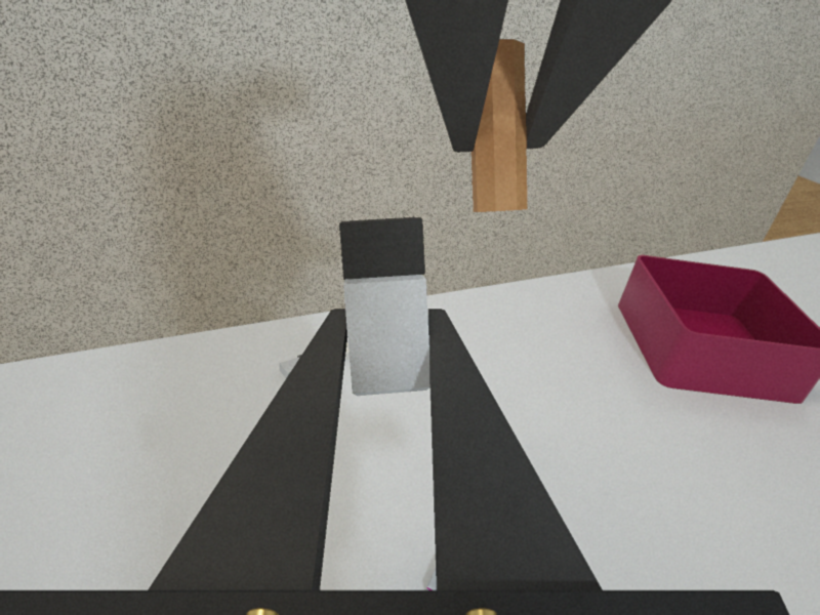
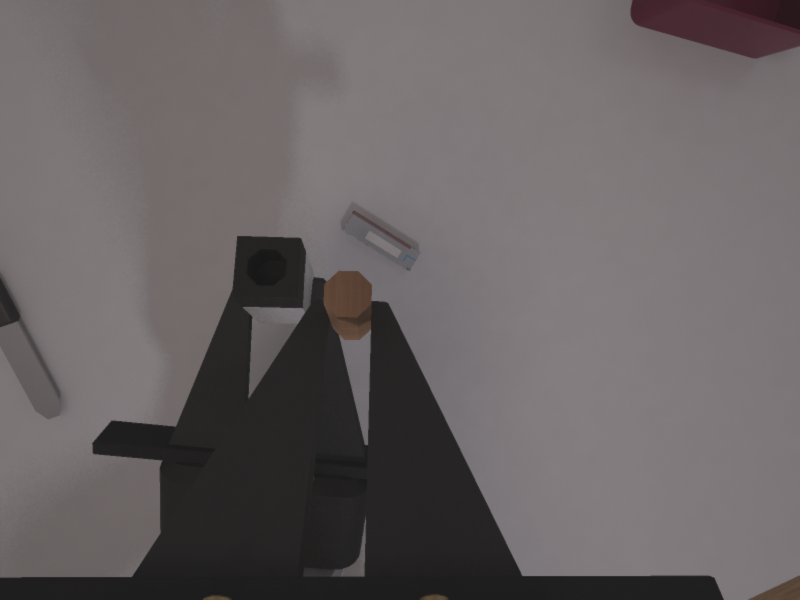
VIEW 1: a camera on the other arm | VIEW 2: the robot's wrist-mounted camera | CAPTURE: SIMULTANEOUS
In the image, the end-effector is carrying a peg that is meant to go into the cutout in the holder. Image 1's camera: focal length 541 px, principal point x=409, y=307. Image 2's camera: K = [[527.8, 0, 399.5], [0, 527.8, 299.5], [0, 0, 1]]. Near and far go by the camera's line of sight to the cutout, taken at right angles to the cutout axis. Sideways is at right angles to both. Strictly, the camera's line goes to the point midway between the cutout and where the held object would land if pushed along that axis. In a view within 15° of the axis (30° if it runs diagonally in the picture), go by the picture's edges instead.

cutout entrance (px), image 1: x=379, y=219
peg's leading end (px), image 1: x=499, y=210
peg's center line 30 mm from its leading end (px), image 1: x=496, y=74
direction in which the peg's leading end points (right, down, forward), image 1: [0.06, 0.98, 0.17]
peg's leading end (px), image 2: x=352, y=321
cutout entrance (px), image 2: x=266, y=266
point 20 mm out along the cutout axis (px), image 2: x=253, y=245
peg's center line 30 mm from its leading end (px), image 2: x=348, y=299
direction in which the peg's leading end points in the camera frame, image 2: [-0.06, 0.23, 0.97]
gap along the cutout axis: 0 mm
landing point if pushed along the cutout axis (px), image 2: x=352, y=321
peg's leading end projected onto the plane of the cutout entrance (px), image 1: x=500, y=213

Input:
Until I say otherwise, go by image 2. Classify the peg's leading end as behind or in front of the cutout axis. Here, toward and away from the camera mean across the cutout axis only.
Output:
in front

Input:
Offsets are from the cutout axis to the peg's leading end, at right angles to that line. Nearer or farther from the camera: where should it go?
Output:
farther

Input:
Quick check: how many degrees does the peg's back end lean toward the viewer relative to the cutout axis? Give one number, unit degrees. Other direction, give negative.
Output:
0

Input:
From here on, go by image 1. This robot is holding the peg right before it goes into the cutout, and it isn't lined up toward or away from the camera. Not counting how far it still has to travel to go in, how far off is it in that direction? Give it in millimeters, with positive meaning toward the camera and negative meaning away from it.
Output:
+13 mm

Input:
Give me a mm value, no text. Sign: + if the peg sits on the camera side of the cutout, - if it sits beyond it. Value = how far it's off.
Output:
13
